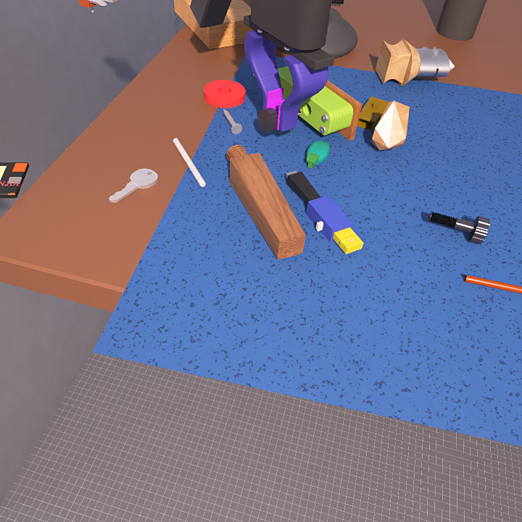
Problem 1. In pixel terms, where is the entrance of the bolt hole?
[307, 109]

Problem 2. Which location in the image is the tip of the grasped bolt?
[297, 111]

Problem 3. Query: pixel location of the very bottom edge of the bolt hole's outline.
[308, 114]

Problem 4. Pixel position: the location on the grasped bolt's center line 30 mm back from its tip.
[273, 118]

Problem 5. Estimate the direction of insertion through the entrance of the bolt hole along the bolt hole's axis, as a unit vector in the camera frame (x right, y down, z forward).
[0.83, -0.38, 0.41]

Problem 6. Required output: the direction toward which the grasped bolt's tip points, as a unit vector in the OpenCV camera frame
[0.72, -0.39, 0.57]

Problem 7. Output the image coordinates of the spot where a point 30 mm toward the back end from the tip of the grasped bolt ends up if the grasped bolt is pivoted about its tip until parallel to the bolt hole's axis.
[269, 120]

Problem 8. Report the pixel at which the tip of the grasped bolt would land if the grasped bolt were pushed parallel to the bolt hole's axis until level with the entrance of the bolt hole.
[305, 108]

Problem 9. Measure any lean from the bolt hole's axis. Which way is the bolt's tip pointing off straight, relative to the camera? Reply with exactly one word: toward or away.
away

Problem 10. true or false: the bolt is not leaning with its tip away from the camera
false

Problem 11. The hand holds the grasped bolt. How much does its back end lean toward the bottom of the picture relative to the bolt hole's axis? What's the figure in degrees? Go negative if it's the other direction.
0

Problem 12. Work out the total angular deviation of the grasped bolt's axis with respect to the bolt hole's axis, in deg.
11°
